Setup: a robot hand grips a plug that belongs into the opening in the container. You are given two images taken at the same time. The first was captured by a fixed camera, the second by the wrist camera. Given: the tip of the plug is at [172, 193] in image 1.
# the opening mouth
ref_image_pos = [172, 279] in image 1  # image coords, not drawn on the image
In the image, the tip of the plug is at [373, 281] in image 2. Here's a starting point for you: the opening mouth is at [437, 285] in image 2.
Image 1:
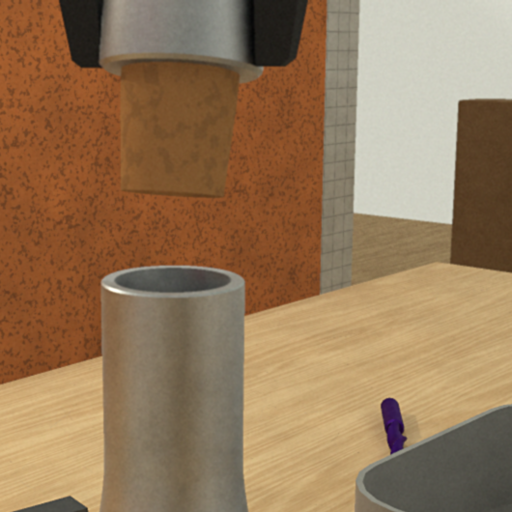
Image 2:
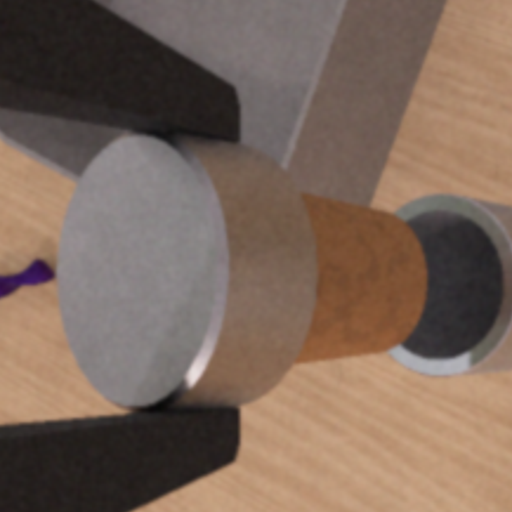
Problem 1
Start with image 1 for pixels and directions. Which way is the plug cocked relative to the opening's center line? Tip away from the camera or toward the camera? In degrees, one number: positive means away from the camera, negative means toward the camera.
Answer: -10

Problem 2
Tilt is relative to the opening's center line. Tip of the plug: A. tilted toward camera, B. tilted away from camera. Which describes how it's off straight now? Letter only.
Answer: A

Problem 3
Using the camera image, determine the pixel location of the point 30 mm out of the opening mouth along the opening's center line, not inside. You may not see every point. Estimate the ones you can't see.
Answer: [172, 153]

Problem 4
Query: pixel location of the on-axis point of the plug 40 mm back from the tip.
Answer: [183, 22]

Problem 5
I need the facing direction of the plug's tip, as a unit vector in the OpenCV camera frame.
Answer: [-0.07, 1.00, 0.02]

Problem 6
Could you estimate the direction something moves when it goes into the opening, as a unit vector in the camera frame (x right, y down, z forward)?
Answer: [0.01, 0.98, 0.19]

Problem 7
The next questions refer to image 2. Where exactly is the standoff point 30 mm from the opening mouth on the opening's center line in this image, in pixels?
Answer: [338, 279]

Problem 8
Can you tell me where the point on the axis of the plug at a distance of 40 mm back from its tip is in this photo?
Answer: [160, 272]

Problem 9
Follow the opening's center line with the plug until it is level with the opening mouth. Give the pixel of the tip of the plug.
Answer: [438, 285]

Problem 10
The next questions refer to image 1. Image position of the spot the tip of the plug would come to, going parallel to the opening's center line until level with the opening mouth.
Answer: [172, 279]

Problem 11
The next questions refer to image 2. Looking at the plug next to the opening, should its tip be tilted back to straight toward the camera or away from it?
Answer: Its tip should be tilted back away from the camera.

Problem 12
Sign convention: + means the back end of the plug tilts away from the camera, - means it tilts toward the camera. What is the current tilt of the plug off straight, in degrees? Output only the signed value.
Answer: +11
